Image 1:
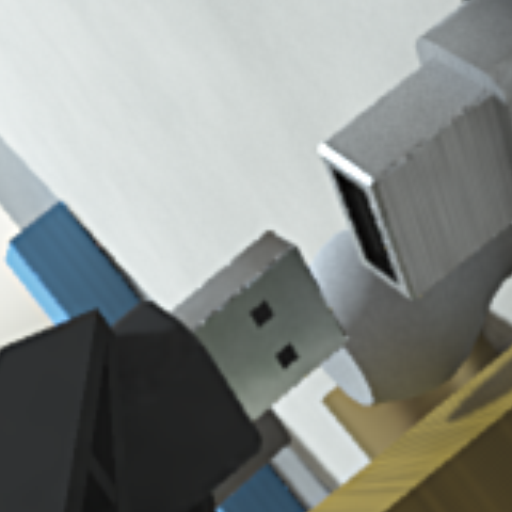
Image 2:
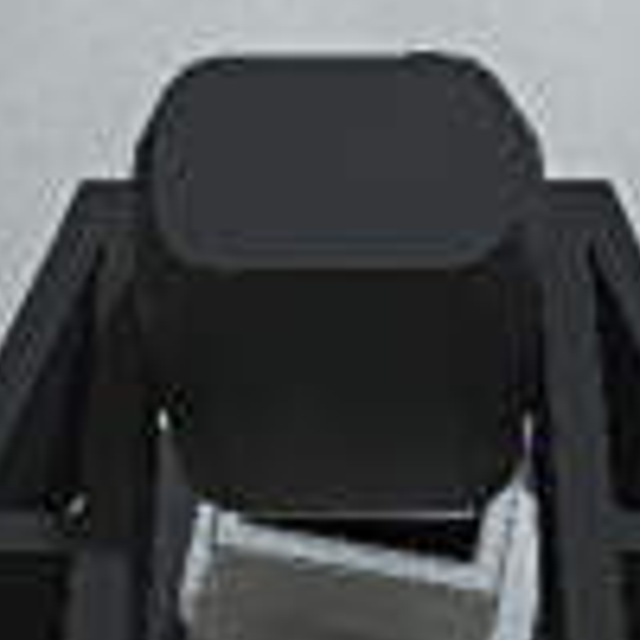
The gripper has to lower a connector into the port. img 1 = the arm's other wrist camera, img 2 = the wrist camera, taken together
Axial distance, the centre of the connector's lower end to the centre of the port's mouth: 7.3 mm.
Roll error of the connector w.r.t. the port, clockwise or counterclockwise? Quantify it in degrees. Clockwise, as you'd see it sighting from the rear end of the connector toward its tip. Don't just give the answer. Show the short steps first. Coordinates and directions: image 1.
Across its tip, its midline runs from [282, 235] to [336, 332]
Matched to the port, that would run from [289, 239] to [329, 327]
So it's rolled about 11° counterclockwise
So: counterclockwise, 11 deg
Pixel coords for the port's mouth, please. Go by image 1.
[365, 226]
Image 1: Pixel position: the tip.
[310, 285]
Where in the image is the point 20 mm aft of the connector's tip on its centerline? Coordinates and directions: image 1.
[136, 430]
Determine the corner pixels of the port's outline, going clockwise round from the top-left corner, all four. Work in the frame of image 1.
[331, 166], [365, 189], [399, 284], [366, 260]
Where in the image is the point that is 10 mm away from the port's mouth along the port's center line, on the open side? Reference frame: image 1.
[278, 295]
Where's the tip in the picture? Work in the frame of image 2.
[355, 477]
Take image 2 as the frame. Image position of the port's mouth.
[366, 501]
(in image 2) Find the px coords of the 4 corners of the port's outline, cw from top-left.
[259, 437], [490, 478], [474, 566], [241, 523]
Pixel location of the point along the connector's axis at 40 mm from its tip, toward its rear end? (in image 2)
[336, 196]
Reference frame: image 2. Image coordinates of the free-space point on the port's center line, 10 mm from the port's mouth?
[367, 445]
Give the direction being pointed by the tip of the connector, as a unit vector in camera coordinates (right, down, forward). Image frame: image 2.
[0.02, 0.30, 0.95]
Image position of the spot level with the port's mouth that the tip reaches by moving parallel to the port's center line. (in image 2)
[355, 516]
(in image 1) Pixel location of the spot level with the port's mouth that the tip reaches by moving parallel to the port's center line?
[373, 234]
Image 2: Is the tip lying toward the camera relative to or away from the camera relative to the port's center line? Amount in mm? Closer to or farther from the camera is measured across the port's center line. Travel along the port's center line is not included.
toward, 0.9 mm
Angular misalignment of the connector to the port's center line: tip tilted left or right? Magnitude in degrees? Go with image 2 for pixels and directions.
right, 1 deg
